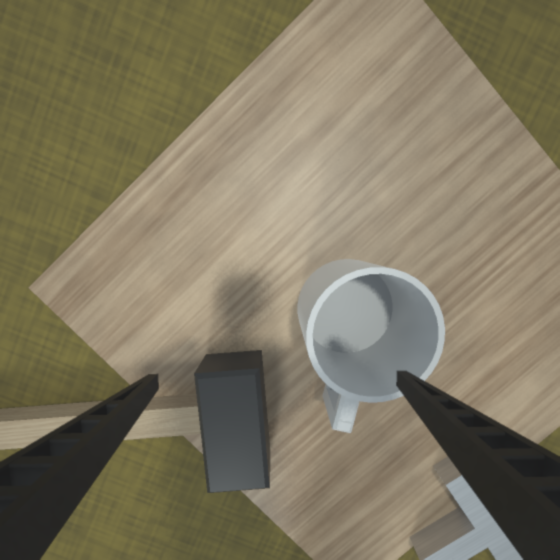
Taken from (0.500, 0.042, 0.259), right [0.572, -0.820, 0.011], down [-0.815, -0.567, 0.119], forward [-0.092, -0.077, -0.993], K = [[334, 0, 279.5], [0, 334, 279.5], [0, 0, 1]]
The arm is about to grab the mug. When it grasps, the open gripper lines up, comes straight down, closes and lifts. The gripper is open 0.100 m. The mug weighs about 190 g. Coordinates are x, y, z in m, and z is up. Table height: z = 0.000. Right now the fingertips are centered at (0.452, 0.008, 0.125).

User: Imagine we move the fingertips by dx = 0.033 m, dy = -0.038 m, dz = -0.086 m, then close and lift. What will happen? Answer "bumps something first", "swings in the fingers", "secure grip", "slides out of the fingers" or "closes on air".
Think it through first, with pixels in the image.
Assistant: Open fingertips: (277, 320) and (425, 318)
Their height above the table: 0.039 m
Way in: clear.
The fingers overlap it by 0.040 m from their tips.
Width at the pads: 0.077 m
Once gripped, the pads press on it head-on.
Weight: about 190 g
Center of mass: (354, 325), 0.007 m horizontally from the middle of where it's gripped
The pads can hold that.
Answer: secure grip

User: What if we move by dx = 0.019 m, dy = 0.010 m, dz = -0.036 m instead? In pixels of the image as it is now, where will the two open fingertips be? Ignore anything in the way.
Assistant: (186, 312) and (378, 310)

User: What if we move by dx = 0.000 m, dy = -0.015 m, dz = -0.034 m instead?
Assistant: (206, 370) and (396, 367)
